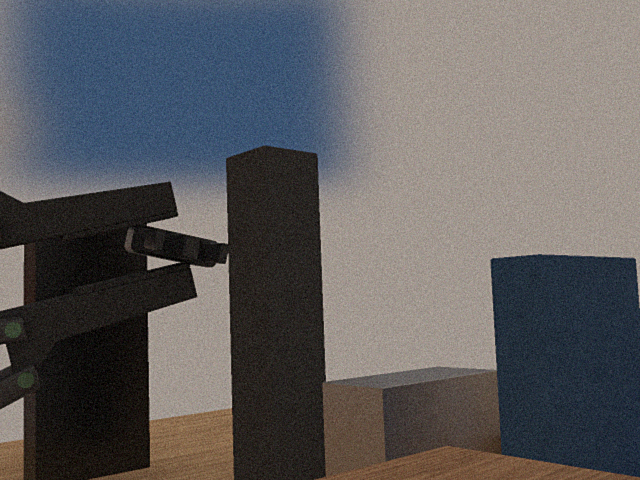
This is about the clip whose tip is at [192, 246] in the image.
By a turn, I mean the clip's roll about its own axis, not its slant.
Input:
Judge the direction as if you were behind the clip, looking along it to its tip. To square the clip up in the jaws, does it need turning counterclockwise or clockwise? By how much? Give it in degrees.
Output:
25° clockwise

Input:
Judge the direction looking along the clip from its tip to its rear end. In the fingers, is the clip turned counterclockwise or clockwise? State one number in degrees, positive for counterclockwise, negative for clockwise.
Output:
-25

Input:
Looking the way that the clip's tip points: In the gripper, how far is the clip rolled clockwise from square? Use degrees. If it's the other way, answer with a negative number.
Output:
-25

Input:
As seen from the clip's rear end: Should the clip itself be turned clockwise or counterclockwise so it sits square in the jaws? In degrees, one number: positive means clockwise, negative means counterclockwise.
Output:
25
